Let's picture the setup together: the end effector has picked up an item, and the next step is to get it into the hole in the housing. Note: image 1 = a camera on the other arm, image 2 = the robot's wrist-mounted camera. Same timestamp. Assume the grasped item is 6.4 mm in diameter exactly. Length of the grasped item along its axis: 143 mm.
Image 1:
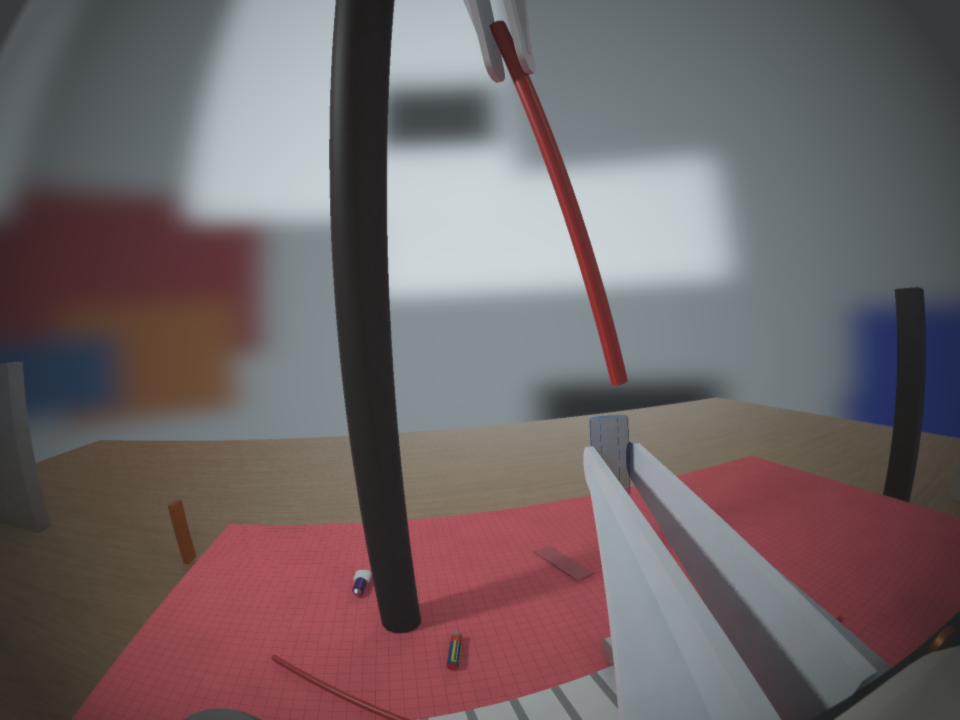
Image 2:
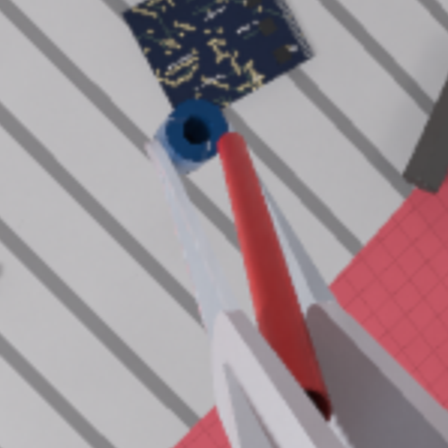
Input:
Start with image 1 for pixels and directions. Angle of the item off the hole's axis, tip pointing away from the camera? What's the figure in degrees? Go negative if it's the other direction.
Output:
+17.3
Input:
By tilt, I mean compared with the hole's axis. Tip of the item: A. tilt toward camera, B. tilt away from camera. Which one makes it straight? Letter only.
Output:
A
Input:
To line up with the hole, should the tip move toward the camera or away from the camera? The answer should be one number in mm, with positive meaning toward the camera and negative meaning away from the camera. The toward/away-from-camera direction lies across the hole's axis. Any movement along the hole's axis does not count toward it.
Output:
-6.4
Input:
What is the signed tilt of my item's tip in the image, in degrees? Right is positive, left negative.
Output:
9.0°
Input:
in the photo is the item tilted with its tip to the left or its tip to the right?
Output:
right
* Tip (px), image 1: (619, 382)
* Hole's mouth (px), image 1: (608, 416)
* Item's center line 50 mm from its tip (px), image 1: (582, 246)
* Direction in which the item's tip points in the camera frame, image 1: [0.31, 0.94, 0.17]
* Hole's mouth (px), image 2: (197, 129)
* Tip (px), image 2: (231, 146)
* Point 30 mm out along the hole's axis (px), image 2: (216, 111)
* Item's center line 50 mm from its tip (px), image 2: (248, 202)
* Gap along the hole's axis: 13.0 mm
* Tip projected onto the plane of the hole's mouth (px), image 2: (222, 152)
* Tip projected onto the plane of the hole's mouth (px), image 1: (621, 417)
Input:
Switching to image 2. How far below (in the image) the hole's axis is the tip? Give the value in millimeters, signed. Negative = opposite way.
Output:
+5.5
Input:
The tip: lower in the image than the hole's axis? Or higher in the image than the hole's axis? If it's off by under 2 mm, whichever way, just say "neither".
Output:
Lower
